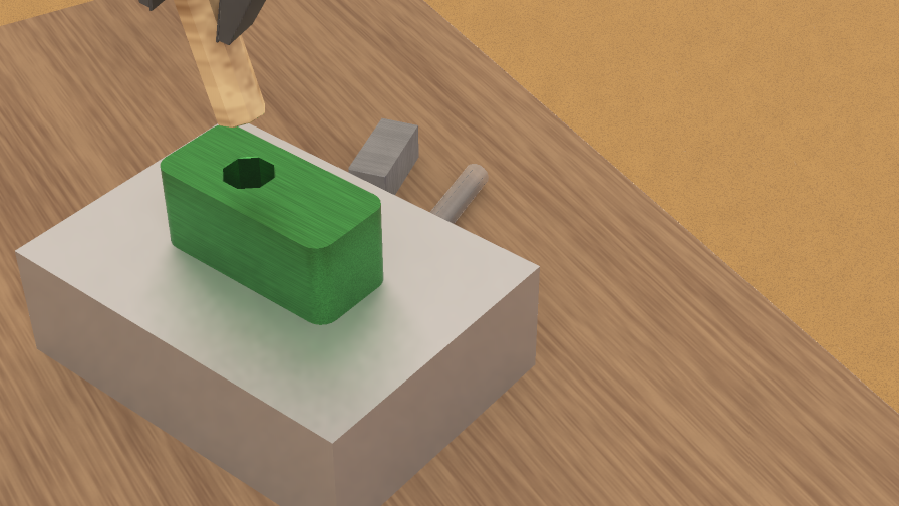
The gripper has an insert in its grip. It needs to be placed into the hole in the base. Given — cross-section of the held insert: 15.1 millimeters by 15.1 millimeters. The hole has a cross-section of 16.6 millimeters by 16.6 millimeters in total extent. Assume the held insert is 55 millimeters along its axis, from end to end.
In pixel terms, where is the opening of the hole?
(248, 172)
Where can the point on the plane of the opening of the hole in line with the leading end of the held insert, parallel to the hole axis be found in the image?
(247, 172)
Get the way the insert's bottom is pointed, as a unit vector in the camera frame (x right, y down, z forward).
[0.24, 0.84, 0.49]
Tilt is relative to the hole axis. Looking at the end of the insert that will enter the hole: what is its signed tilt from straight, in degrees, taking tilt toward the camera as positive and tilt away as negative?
11.2°
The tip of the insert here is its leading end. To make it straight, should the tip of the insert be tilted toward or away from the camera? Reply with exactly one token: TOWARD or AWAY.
AWAY
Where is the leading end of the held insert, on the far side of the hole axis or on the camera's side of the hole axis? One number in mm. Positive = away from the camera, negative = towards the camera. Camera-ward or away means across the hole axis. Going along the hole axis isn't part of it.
-0.2
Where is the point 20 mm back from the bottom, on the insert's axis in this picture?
(222, 58)
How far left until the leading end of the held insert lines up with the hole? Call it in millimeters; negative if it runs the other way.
-0.2
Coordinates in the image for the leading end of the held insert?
(242, 116)
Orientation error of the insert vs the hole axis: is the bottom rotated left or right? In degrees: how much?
12.5° right
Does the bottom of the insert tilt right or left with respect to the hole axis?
right
